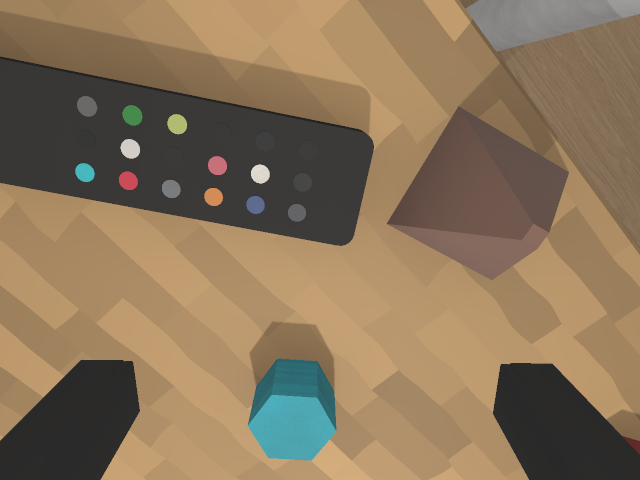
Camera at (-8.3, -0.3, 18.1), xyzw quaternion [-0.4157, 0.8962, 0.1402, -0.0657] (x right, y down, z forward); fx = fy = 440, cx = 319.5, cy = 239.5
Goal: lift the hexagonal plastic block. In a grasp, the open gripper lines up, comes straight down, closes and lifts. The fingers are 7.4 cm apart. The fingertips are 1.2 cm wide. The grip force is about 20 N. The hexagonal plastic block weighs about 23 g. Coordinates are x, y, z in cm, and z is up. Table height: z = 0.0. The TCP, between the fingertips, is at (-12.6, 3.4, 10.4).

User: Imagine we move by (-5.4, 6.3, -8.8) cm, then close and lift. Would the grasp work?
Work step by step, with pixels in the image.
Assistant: Open fingertips: (207, 419) and (370, 421)
Their height above the table: 1.6 cm
Way in: clear.
The fingers overlap it by 1.0 cm from their tips.
Width at the pads: 3.7 cm
Once gripped, the pads press on it about 10° from head-on.
Weight: about 23 g
Center of mass: (293, 407), 0.4 cm horizontally from the middle of where it's gripped
The pads can hold that.
Answer: Yes.
